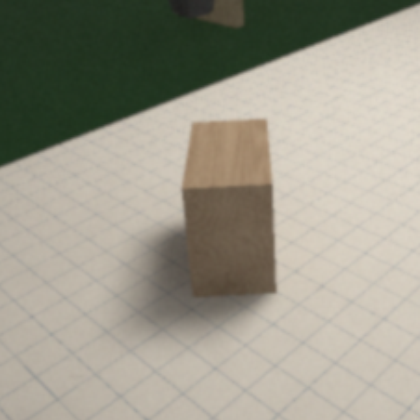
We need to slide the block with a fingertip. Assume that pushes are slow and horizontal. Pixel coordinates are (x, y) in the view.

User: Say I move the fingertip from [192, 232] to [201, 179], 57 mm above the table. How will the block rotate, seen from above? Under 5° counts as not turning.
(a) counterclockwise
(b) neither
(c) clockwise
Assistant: c
